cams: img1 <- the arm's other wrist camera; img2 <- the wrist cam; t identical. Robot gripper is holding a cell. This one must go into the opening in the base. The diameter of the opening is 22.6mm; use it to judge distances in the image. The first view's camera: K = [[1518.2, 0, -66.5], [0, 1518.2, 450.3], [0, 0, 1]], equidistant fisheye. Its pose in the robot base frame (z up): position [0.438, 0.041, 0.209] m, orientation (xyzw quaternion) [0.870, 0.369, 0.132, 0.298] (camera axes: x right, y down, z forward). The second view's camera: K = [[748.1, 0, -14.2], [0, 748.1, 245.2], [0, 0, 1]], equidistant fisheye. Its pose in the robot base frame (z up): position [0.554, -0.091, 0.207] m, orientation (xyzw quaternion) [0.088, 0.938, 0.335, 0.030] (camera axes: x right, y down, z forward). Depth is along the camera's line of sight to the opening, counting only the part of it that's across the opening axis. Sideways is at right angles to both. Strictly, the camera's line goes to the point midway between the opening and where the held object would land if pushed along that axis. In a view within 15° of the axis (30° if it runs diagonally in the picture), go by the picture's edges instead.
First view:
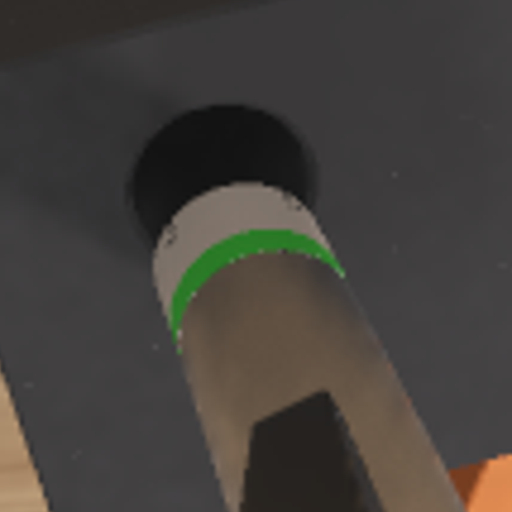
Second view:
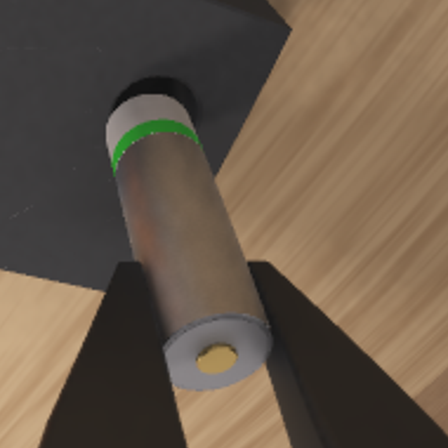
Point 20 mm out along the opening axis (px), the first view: (252, 273)
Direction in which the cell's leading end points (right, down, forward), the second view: [-0.01, -0.67, 0.74]

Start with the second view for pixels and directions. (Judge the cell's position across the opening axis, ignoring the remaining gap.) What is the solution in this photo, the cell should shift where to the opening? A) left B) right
B
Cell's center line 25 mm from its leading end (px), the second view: (168, 194)
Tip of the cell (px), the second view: (148, 130)
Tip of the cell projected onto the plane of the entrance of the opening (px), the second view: (141, 110)
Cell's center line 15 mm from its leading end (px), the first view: (266, 324)
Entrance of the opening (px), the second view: (156, 117)
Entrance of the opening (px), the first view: (222, 189)

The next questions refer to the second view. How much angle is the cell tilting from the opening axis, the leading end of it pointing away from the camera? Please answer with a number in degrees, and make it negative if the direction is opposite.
-3

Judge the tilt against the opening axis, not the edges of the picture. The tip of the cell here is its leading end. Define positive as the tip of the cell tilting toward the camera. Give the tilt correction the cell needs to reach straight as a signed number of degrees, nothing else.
-3
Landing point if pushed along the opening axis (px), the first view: (224, 220)
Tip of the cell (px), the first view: (238, 260)

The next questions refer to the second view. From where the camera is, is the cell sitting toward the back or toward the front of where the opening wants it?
front

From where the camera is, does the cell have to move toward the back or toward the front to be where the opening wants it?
back

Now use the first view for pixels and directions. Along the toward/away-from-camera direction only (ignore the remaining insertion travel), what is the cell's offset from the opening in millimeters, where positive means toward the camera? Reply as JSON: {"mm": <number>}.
{"mm": -4.4}
